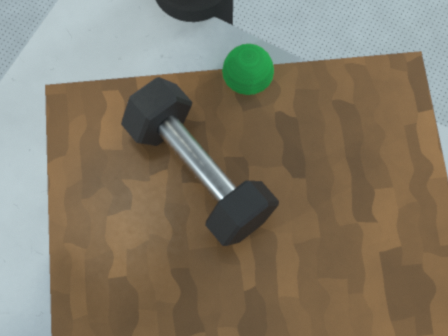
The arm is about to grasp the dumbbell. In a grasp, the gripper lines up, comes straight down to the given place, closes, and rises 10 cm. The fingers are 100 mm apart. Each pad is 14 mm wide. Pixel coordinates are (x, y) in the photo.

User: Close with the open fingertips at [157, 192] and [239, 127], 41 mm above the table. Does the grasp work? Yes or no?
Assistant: No
